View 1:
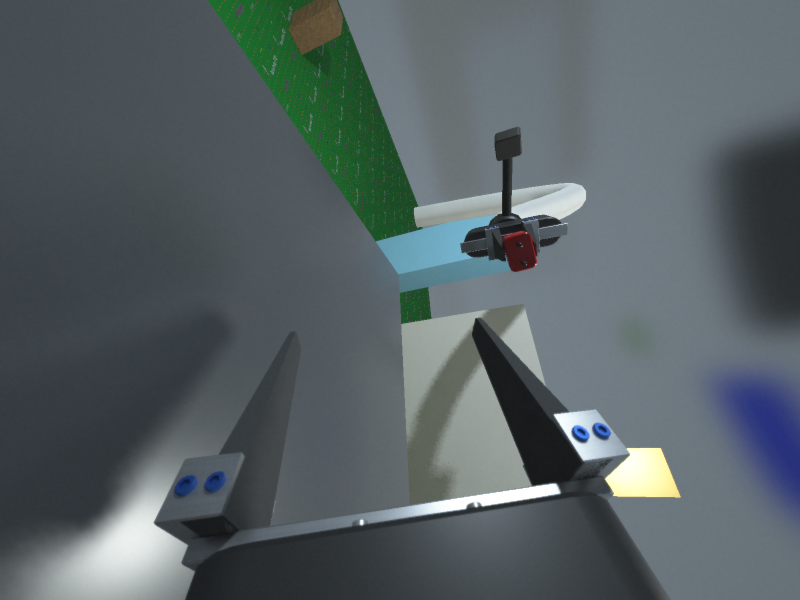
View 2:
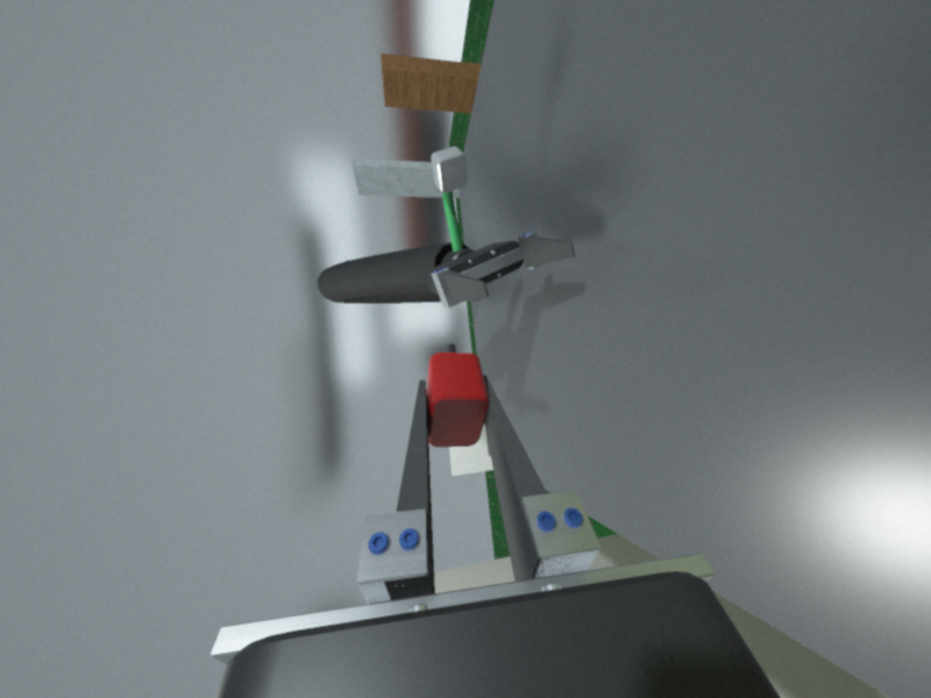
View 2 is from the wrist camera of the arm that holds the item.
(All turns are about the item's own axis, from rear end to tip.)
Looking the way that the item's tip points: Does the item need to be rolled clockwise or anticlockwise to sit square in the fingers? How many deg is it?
7° anticlockwise
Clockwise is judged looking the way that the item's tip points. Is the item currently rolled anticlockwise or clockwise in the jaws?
Clockwise
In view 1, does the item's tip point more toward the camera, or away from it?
Toward
